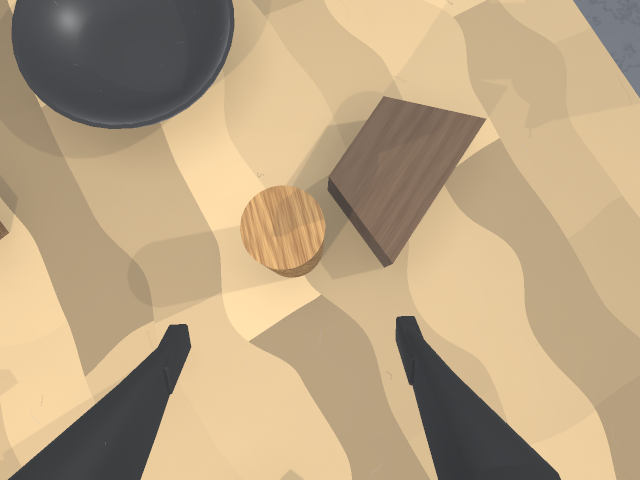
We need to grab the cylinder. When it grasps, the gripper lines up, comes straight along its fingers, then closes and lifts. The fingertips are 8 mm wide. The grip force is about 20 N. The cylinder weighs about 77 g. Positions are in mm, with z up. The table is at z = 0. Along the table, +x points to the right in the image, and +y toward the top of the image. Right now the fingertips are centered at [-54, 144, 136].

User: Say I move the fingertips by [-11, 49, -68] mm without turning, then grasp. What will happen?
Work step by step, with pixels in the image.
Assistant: Open fingertips: [209, 235] and [352, 230]
Their height above the table: 68 mm
Way in: clear.
The fingers overlap it by 21 mm from their tips.
Width at the pads: 43 mm
Once gripped, the pads press on it head-on.
Weight: about 77 g
Center of mass: [288, 238]
The pads can hold that.
Answer: It's held firmly, and lifts cleanly.
